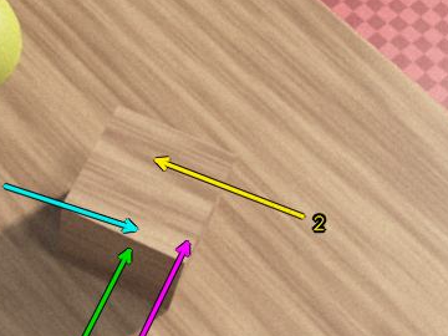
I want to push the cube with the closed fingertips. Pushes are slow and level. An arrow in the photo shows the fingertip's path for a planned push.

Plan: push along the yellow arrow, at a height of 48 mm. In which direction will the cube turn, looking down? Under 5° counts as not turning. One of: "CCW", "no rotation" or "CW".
CCW
